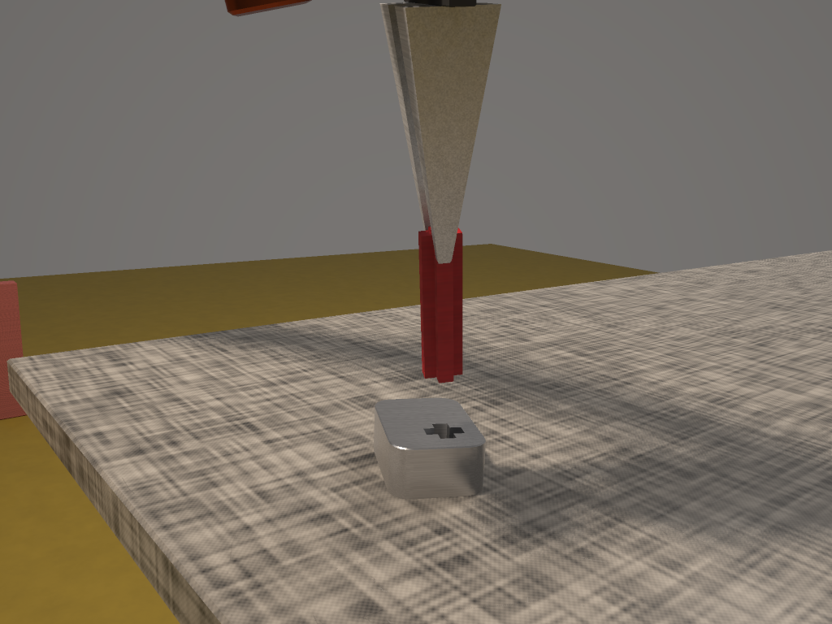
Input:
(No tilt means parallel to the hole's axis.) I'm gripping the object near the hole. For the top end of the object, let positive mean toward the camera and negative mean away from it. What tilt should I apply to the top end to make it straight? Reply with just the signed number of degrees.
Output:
-12
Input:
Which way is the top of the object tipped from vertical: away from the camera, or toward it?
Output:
toward
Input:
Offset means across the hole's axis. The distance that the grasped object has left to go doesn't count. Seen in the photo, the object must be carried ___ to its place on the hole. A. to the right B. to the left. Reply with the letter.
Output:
A
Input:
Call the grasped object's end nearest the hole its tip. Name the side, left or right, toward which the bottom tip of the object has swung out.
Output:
right
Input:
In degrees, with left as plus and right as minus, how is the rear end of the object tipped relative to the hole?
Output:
+3°
